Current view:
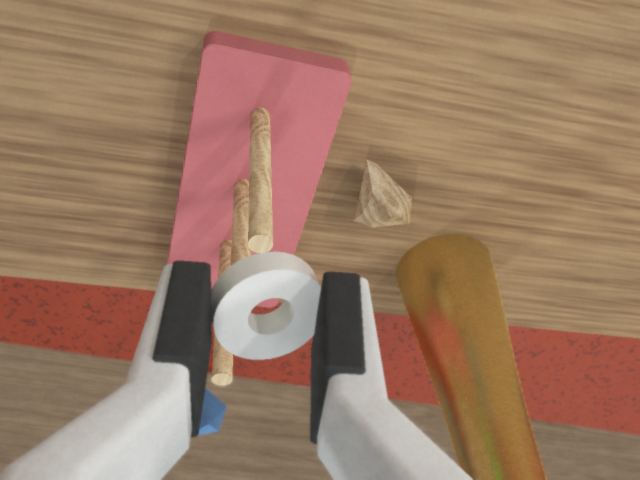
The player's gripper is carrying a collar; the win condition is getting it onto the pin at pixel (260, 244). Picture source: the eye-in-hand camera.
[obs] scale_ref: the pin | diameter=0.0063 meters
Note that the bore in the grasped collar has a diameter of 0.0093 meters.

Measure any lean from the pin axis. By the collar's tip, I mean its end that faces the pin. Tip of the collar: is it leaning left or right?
Left.

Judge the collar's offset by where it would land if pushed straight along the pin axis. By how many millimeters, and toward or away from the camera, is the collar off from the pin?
15.2 mm toward the camera.

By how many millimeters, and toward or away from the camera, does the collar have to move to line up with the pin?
15.2 mm away from the camera.

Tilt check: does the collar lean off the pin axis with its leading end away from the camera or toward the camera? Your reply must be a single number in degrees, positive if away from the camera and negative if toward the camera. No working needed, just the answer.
+8

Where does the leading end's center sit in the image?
(263, 296)

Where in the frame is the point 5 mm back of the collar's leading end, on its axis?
(269, 312)

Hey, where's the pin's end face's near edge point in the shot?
(260, 234)

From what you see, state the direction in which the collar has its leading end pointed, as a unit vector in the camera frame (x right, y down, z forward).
[-0.29, -0.55, 0.78]

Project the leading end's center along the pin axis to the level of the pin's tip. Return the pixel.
(263, 197)

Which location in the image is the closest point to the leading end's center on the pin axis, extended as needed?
(260, 344)

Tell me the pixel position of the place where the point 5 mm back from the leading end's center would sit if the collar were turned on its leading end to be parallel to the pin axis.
(264, 315)
